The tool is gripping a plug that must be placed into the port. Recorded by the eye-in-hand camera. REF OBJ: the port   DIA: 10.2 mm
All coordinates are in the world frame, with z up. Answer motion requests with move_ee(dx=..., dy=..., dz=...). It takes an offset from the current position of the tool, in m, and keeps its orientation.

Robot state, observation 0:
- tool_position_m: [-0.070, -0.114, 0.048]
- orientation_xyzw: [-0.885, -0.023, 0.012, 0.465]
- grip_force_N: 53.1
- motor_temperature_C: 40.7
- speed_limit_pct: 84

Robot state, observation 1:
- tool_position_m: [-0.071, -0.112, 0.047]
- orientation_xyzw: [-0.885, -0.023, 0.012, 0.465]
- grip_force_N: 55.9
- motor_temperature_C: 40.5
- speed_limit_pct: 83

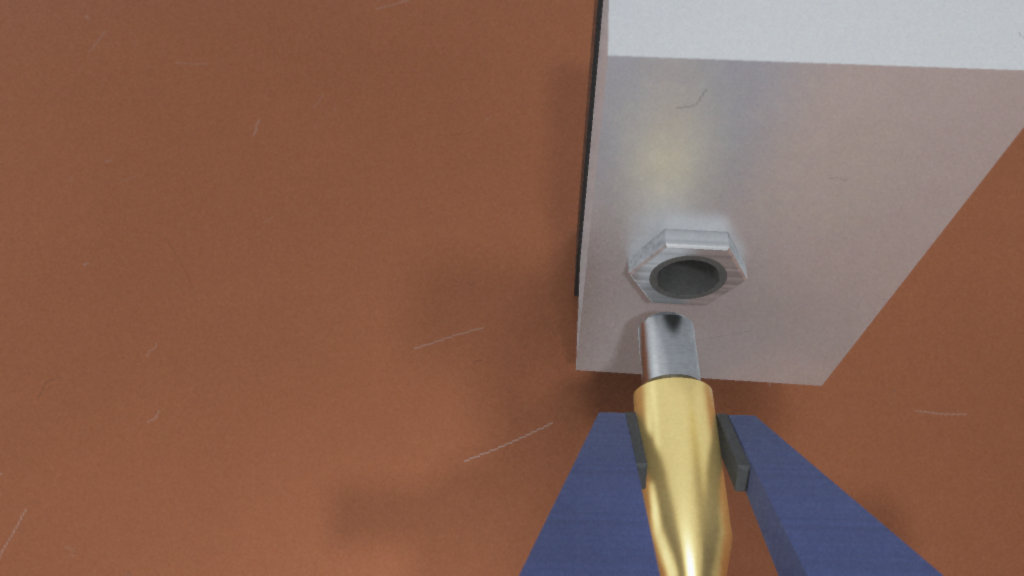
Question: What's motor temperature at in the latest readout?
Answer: 40.5 C
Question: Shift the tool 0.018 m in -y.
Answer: move_ee(dx=0.000, dy=-0.018, dz=0.000)
